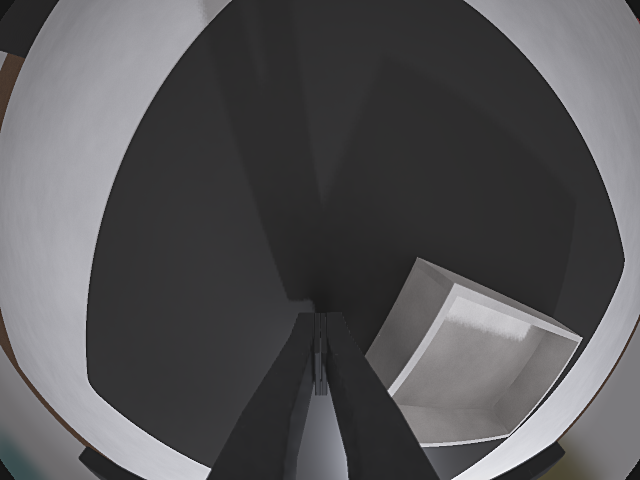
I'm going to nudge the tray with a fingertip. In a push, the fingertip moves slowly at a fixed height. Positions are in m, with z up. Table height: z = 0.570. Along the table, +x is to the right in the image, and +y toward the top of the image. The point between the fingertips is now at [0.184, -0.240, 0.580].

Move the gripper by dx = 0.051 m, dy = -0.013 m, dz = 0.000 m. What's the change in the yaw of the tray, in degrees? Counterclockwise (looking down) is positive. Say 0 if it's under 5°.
0

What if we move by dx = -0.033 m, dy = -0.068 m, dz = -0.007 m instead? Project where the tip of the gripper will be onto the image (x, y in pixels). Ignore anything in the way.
[269, 408]
